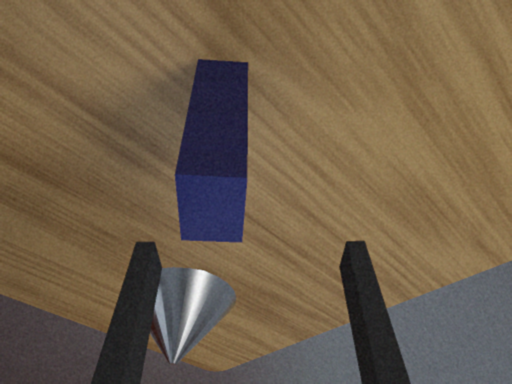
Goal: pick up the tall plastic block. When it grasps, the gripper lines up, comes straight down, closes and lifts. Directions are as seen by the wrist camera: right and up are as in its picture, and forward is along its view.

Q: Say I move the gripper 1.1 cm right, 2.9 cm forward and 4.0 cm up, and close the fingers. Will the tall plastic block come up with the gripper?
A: No

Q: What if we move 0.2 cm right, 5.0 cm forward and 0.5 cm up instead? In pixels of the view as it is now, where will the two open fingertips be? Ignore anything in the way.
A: (192, 224) and (320, 224)

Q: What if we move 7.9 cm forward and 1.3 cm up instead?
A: (198, 204) and (307, 204)
